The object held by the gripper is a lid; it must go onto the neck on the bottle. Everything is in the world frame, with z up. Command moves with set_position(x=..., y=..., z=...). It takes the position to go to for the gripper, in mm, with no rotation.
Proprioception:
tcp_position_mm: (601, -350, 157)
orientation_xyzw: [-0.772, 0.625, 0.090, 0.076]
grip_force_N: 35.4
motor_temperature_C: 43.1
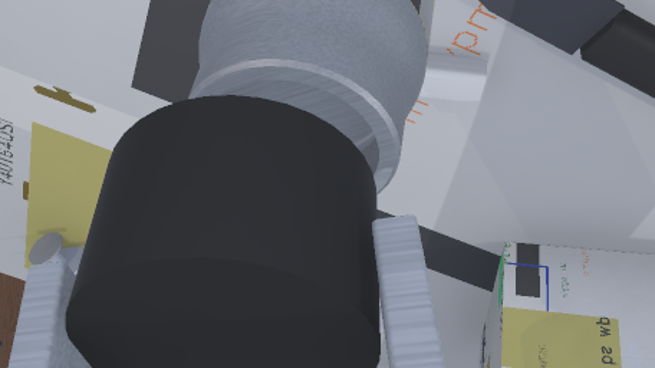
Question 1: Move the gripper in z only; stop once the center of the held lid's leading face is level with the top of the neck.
set_position(x=601, y=-350, z=143)
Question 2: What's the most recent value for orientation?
[-0.772, 0.625, 0.090, 0.076]
